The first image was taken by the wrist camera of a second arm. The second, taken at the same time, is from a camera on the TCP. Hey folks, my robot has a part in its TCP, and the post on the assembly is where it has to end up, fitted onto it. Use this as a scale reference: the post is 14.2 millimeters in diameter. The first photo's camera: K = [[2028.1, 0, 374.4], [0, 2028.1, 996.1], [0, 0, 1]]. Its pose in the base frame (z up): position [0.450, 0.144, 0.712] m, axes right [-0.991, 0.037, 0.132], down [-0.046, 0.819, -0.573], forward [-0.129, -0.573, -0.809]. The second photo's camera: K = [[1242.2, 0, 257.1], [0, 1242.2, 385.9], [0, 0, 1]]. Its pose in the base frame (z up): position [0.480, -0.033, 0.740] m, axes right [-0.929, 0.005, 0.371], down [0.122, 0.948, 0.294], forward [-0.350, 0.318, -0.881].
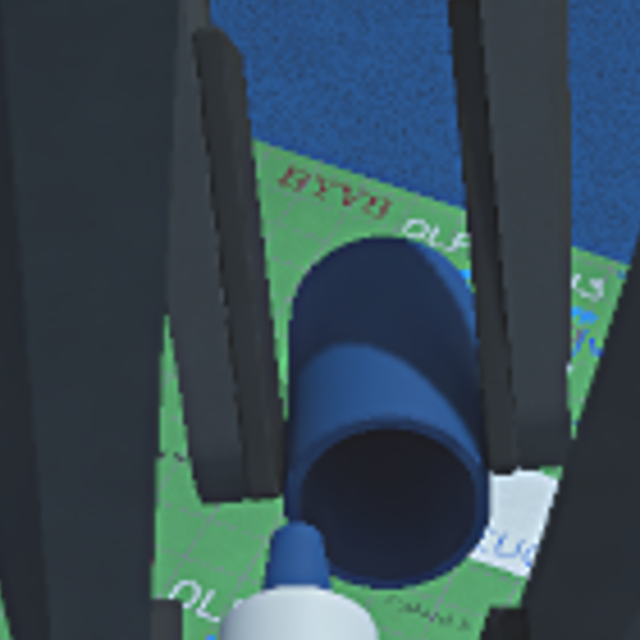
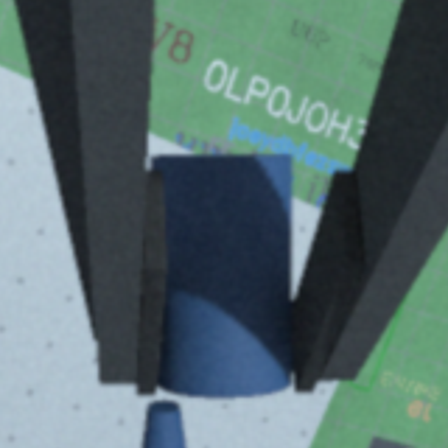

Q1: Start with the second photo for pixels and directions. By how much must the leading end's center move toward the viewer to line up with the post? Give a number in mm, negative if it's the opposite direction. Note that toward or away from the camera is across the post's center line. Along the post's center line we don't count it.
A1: 1

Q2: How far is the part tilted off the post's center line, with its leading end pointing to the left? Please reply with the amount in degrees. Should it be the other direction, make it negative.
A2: -1.3

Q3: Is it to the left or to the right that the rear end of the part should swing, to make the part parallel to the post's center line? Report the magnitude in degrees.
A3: 1.3 deg right

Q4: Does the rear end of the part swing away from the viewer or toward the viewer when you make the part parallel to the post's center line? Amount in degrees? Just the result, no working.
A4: 11.1 deg toward

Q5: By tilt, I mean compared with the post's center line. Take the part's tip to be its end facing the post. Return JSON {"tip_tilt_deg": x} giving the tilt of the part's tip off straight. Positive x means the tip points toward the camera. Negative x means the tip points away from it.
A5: {"tip_tilt_deg": 11.1}

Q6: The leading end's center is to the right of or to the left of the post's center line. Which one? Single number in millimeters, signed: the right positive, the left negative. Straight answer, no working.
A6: 8

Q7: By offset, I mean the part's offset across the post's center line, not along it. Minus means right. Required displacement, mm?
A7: 8 mm

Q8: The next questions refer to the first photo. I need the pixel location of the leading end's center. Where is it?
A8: [387, 506]

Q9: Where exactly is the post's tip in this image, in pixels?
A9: [296, 541]

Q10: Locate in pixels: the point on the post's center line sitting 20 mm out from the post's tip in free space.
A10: [294, 369]

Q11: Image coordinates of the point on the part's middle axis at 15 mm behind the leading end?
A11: [385, 405]

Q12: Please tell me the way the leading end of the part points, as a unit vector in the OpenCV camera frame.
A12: [0.01, 0.75, -0.67]

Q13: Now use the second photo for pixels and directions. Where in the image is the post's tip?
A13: [163, 406]

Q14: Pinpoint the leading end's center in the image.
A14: [224, 384]

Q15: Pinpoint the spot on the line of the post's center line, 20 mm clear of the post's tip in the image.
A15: [162, 252]

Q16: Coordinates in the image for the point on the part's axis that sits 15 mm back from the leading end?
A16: [222, 265]

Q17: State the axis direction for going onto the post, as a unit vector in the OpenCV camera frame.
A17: [-0.02, 0.92, 0.39]

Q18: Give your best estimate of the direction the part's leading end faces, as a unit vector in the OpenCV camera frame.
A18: [0.01, 0.98, 0.20]

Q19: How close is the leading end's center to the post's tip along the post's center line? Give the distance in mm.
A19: 3 mm

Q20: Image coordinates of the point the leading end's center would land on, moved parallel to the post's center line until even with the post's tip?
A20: [224, 404]

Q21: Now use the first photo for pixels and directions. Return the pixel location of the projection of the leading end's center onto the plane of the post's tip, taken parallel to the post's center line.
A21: [388, 531]
